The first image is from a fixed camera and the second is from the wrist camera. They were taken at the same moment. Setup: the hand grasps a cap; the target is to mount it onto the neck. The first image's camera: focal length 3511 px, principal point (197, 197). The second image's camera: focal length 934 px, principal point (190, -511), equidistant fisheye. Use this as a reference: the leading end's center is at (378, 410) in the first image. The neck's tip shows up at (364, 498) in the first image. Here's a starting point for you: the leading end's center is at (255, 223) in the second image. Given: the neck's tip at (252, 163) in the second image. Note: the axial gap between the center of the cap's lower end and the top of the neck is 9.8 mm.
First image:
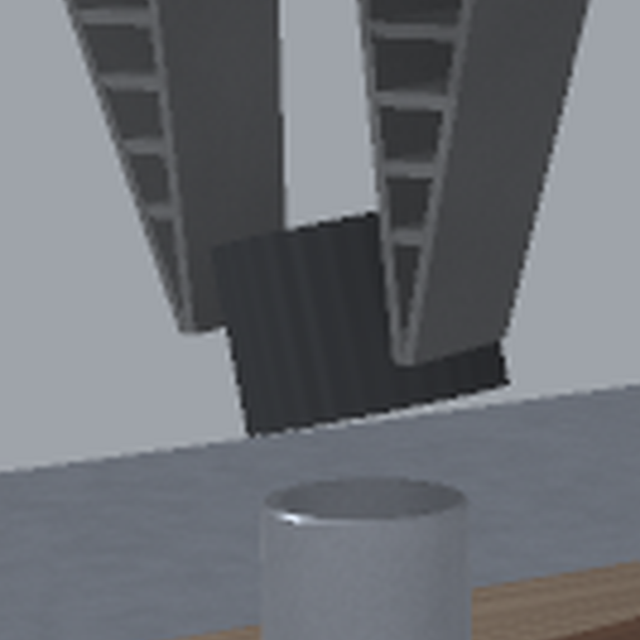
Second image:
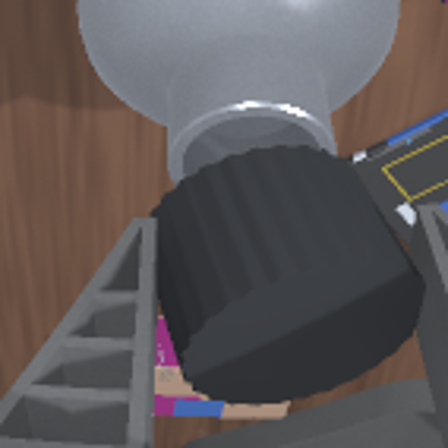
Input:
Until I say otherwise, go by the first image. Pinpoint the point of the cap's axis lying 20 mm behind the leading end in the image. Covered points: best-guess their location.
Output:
(343, 239)
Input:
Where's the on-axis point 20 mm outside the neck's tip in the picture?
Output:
(360, 325)
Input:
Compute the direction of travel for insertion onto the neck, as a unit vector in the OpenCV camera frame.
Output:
[0.03, 0.99, 0.12]
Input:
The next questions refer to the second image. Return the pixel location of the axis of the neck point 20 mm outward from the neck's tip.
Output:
(260, 265)
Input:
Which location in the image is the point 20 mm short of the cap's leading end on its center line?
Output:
(303, 328)
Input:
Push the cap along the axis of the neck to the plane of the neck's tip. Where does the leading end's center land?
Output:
(251, 175)
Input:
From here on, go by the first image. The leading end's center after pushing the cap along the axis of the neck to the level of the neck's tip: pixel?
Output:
(380, 495)
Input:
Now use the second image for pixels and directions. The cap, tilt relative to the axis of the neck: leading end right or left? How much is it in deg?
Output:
Left, 13°
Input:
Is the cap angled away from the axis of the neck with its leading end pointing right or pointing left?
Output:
Left
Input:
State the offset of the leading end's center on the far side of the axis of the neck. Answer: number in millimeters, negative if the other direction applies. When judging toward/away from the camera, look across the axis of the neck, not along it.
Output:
2.5
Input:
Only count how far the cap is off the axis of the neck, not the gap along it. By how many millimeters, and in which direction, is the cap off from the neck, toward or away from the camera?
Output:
2.5 mm away from the camera
